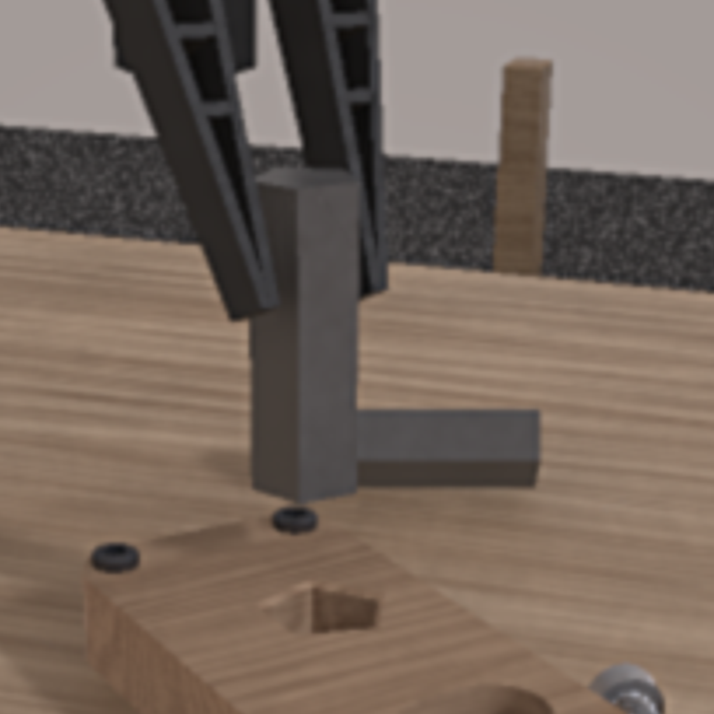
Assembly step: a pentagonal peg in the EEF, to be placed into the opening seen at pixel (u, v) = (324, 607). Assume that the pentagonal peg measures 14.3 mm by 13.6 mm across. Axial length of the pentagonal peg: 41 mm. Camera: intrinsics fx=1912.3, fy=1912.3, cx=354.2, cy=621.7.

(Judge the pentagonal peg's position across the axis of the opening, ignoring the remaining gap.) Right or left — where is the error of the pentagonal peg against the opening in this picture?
Left
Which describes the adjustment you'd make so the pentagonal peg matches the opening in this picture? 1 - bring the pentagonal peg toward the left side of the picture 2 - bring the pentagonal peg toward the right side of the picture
2
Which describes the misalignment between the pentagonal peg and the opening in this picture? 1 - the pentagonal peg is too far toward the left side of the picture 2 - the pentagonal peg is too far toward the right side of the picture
1
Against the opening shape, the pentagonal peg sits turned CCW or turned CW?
CCW
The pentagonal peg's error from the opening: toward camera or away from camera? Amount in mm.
Away from camera, 15 mm.
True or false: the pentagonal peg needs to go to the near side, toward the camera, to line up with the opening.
True
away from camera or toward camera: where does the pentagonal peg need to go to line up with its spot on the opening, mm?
toward camera, 15 mm
